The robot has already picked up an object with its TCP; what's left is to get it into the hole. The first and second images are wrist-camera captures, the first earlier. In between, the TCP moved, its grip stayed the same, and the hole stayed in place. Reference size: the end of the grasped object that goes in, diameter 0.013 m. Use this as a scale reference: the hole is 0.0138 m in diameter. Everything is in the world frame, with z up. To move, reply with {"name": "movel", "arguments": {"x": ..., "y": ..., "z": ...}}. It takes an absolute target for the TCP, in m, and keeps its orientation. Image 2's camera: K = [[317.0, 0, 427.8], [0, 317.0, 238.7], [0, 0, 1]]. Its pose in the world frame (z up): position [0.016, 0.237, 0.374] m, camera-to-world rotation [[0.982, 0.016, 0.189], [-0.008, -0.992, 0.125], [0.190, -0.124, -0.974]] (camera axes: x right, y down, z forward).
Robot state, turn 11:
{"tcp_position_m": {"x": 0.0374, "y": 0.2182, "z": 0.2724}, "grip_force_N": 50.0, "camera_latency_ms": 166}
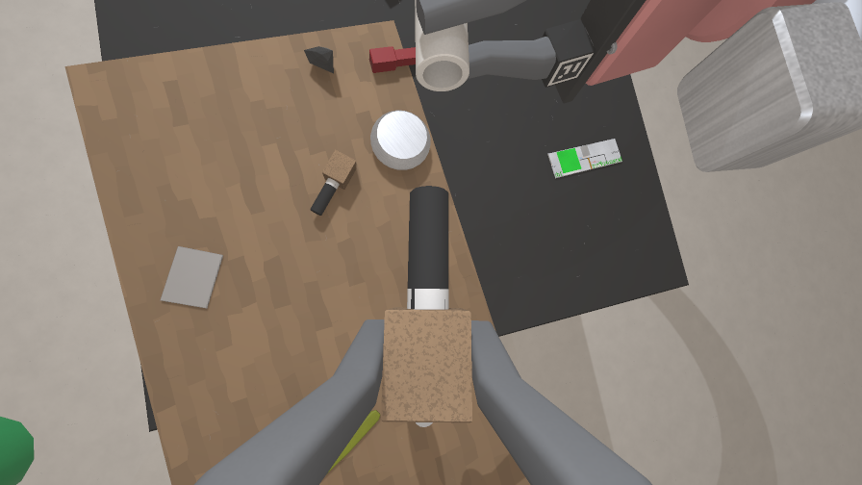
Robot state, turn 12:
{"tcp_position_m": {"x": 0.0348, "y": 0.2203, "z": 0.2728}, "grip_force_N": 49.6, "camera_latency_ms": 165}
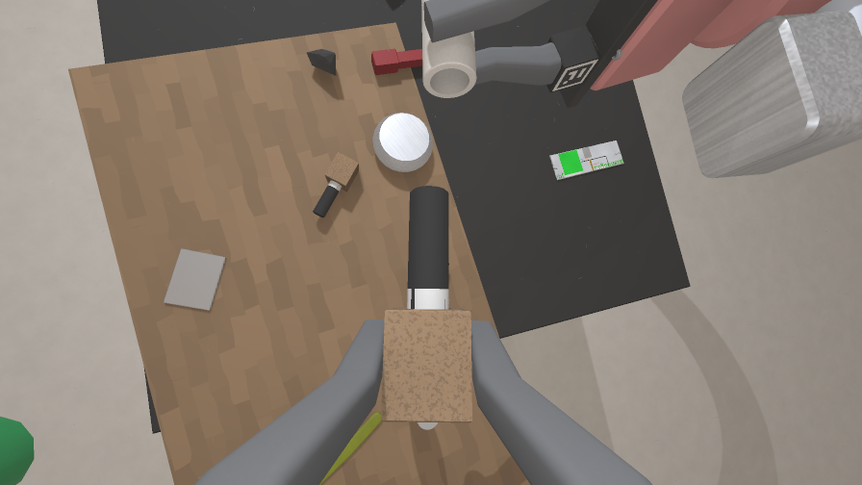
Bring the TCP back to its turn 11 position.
{"name": "movel", "arguments": {"x": 0.0374, "y": 0.2182, "z": 0.2724}}

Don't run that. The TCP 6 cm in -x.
{"name": "movel", "arguments": {"x": -0.0252, "y": 0.2203, "z": 0.2728}}
